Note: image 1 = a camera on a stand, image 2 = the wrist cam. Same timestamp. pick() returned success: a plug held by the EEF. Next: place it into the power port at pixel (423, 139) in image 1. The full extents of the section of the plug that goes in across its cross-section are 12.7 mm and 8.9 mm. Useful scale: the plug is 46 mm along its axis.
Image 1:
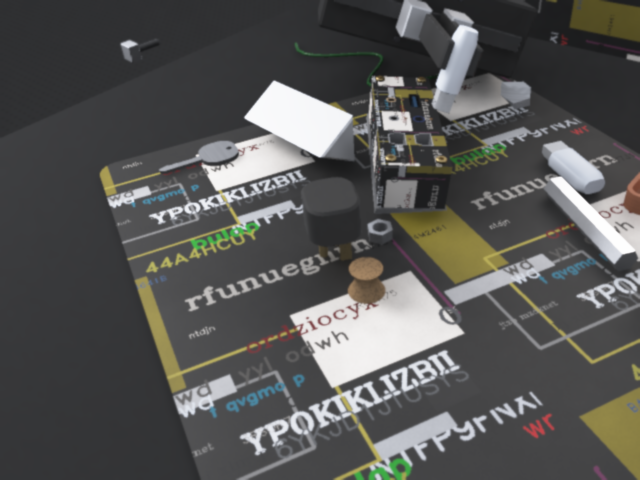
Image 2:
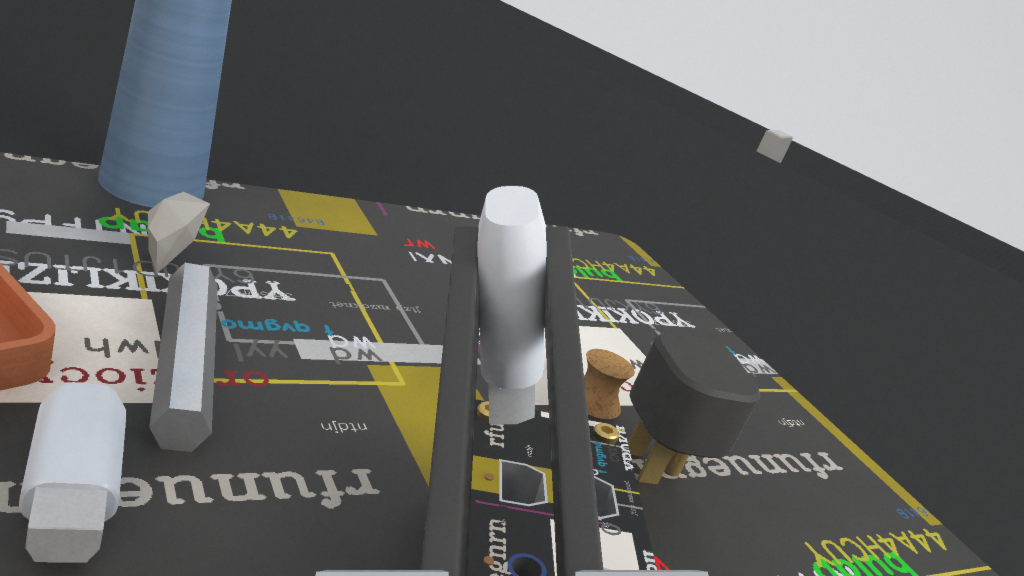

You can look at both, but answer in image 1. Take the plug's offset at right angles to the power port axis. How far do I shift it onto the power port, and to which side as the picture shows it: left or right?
6.8 mm to the left
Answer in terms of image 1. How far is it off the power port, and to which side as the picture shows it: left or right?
6.8 mm to the right
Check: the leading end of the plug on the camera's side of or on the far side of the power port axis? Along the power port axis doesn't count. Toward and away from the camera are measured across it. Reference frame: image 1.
Far side
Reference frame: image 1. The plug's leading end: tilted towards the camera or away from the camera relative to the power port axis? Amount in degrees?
12 degrees towards
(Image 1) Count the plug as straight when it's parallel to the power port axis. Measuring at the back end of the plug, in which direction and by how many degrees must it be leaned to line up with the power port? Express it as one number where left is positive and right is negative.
+11°
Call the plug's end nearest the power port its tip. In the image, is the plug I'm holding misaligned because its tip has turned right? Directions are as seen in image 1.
No
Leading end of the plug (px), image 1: (440, 108)
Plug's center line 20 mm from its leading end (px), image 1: (452, 74)
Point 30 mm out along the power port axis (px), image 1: (430, 92)
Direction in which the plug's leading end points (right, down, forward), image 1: [-0.26, 0.85, 0.46]
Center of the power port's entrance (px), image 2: (523, 483)
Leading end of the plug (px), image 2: (512, 403)
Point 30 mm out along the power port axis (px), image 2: (558, 365)
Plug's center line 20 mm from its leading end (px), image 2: (512, 324)
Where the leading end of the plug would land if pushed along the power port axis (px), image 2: (490, 481)
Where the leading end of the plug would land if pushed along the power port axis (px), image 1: (435, 138)
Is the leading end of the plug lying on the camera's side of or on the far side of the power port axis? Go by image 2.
Camera's side
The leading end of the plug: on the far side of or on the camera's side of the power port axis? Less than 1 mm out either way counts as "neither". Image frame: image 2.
Camera's side
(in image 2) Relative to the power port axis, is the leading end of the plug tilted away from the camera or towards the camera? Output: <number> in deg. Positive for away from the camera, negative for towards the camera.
12
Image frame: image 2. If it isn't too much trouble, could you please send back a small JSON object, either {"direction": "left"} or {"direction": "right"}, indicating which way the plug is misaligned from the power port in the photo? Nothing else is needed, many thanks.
{"direction": "left"}
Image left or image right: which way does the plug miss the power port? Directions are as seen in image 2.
Image left
